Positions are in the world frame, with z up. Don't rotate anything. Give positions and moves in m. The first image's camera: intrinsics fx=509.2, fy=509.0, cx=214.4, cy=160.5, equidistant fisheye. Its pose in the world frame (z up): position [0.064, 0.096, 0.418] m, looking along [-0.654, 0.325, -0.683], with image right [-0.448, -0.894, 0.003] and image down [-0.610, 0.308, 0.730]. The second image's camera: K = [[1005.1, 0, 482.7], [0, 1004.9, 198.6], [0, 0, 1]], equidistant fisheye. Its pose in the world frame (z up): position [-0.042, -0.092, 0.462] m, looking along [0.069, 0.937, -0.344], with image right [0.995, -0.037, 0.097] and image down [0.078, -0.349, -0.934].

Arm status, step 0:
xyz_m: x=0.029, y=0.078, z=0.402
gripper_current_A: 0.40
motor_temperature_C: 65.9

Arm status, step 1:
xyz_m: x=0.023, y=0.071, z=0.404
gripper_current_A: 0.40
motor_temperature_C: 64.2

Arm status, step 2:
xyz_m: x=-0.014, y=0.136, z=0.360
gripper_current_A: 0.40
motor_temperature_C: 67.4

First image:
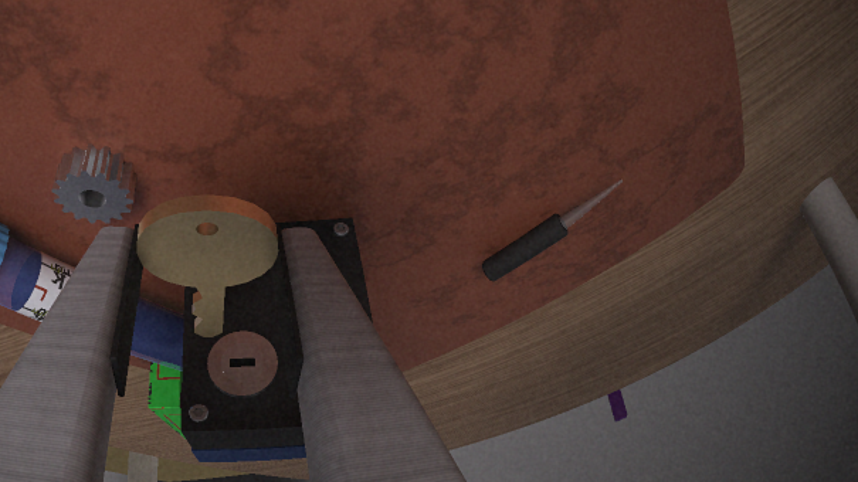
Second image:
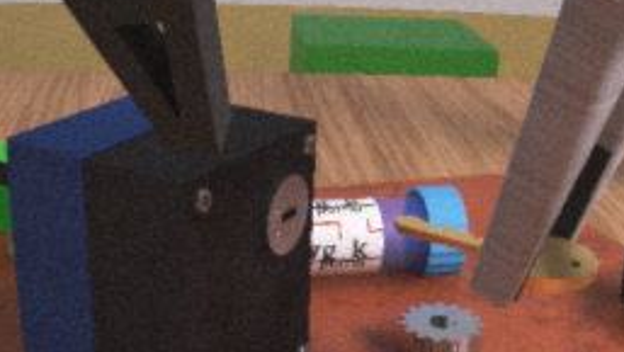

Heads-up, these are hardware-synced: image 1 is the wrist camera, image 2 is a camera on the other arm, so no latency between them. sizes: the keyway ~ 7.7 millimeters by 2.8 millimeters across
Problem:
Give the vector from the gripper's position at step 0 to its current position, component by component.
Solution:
x=-0.043, y=0.058, z=-0.042

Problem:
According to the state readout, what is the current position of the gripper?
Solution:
x=-0.014, y=0.136, z=0.360
